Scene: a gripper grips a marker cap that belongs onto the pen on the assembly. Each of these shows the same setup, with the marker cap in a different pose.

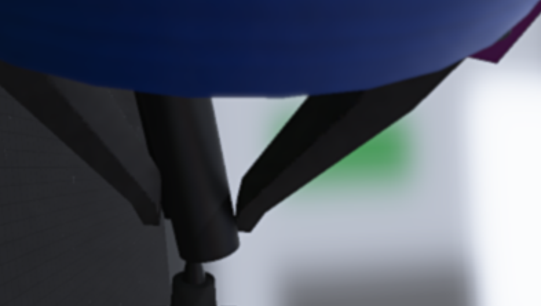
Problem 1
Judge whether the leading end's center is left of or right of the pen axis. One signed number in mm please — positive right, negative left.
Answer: 5

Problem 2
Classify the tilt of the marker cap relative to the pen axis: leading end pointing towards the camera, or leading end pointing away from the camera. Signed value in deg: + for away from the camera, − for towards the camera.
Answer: 0

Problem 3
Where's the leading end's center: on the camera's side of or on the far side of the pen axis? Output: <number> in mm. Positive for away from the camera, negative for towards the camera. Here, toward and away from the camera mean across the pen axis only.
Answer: 2
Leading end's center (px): (209, 249)
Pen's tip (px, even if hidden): (193, 258)
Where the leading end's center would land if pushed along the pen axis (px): (209, 255)

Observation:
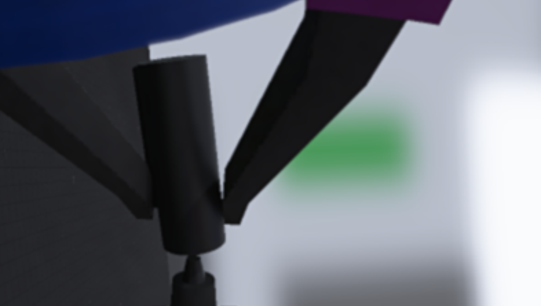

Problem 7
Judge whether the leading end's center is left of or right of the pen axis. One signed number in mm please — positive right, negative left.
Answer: 0

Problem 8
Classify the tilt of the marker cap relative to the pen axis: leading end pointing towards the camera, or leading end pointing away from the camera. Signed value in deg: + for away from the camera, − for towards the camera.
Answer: -1

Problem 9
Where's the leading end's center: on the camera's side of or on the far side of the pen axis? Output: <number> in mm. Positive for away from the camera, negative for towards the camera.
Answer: 0
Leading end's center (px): (194, 243)
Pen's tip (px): (193, 258)
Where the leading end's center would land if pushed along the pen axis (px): (194, 258)

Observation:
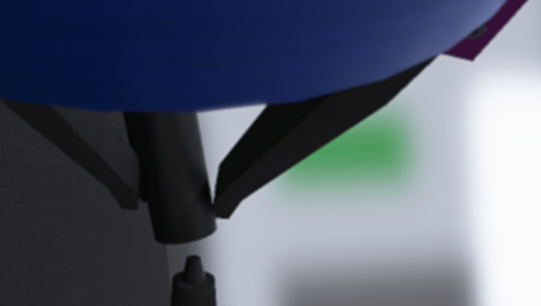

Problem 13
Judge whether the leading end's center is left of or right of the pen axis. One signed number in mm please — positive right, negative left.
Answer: -2

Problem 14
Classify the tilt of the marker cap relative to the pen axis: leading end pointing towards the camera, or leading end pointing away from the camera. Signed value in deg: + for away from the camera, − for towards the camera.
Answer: -5

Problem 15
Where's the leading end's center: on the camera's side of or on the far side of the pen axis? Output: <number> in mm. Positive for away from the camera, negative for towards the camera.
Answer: 1
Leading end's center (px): (186, 233)
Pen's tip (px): (193, 258)
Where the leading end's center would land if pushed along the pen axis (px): (186, 257)

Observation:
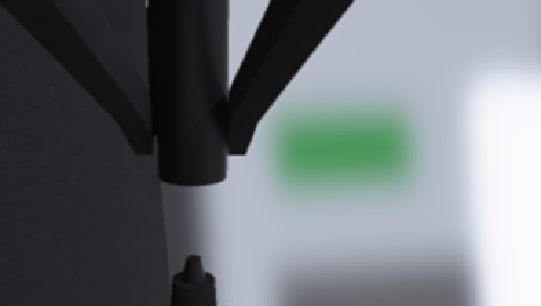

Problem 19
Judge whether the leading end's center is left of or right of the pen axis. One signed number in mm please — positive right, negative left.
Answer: 0

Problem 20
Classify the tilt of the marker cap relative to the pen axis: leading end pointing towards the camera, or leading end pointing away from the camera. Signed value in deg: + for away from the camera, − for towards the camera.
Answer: 0

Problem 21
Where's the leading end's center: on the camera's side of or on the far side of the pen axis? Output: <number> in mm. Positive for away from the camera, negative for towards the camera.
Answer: -6
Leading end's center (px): (192, 176)
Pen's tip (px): (193, 258)
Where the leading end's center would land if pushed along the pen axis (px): (192, 266)

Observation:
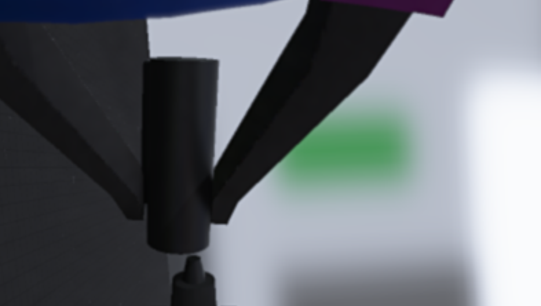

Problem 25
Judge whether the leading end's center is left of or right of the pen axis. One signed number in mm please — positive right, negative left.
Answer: -5

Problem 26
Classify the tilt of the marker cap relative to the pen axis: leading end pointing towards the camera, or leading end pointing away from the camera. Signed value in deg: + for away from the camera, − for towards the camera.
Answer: -1

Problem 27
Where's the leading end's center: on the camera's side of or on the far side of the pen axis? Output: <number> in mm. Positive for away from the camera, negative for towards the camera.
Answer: 1
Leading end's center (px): (178, 242)
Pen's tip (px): (193, 258)
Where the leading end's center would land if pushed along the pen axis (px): (178, 256)

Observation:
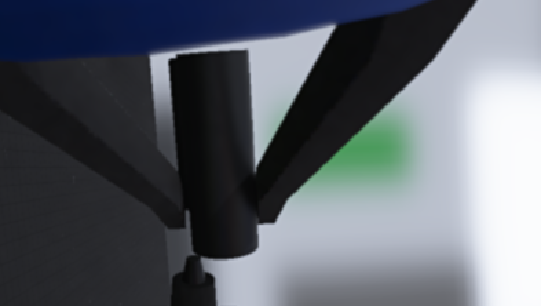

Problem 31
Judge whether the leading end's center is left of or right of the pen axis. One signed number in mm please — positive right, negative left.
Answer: 9

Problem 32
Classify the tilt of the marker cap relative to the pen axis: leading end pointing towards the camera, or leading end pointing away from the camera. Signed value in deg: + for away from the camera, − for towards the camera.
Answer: -3

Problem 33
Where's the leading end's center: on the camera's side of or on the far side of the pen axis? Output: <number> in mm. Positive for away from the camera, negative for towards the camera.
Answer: -9
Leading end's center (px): (225, 247)
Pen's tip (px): (193, 258)
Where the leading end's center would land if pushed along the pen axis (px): (224, 270)
